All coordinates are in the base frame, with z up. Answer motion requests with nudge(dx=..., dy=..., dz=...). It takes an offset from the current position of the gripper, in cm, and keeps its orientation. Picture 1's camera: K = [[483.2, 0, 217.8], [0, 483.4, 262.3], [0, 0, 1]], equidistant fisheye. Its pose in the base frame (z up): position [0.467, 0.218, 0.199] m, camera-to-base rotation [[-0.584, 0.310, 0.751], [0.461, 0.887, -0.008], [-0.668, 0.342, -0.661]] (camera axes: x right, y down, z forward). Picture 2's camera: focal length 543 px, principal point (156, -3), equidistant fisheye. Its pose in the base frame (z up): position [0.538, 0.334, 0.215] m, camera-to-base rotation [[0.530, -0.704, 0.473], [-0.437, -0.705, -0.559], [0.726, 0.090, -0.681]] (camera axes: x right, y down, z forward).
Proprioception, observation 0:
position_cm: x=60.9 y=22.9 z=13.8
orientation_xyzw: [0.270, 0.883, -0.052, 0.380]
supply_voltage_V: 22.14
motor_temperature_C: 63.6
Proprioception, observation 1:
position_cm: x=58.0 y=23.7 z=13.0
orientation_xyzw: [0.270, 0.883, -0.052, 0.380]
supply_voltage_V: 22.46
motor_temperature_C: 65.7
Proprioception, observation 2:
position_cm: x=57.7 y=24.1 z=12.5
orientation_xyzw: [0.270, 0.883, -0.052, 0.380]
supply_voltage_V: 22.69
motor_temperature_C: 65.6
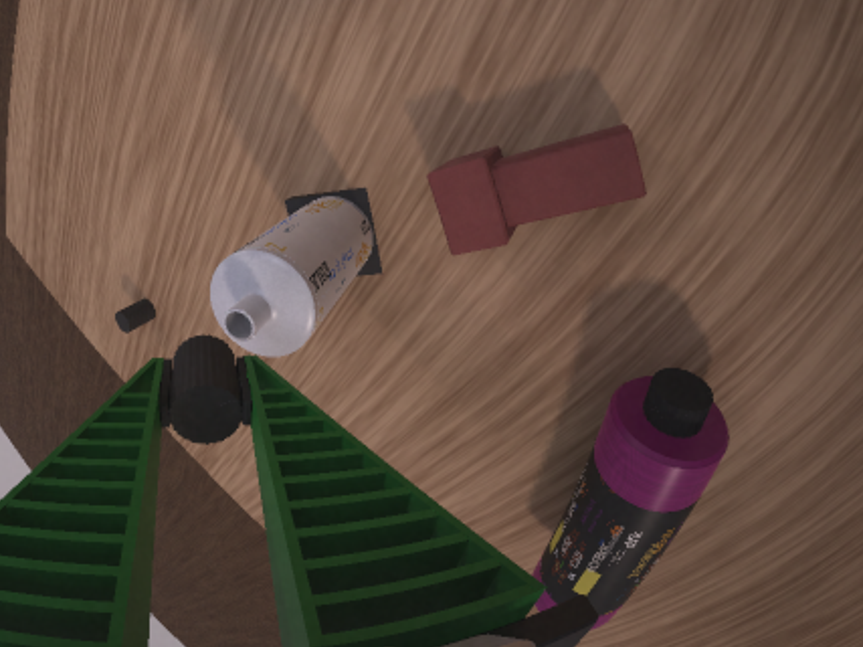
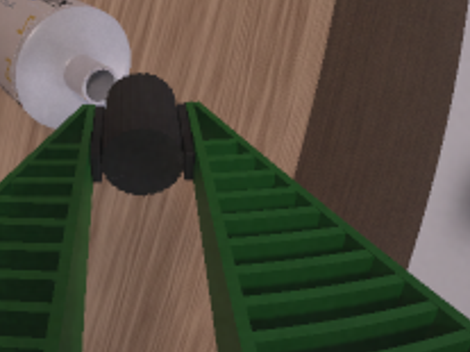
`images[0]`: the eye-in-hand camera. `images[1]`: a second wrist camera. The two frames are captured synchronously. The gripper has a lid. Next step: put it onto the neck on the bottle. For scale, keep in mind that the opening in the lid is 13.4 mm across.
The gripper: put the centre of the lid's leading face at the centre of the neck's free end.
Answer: nudge(dx=0.3, dy=-0.3, dz=-2.0)
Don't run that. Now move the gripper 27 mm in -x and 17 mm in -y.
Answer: nudge(dx=-2.7, dy=-1.7, dz=0.0)
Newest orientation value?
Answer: [0.270, 0.883, -0.052, 0.380]
